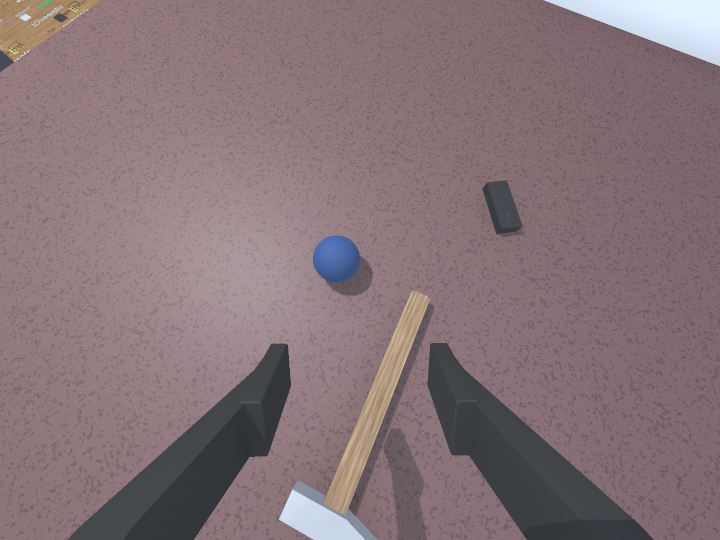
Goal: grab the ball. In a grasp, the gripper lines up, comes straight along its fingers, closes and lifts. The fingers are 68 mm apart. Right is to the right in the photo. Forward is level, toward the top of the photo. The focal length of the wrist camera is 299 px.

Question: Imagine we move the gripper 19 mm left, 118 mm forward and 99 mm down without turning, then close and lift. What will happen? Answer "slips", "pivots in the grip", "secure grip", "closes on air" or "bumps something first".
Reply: slips

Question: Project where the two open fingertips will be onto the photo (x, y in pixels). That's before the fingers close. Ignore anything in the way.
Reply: (301, 233) and (374, 233)

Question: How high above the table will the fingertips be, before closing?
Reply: 39 mm

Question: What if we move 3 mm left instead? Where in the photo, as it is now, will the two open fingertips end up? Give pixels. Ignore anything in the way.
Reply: (283, 365) and (421, 364)

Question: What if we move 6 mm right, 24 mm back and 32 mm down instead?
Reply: (309, 410) and (429, 410)
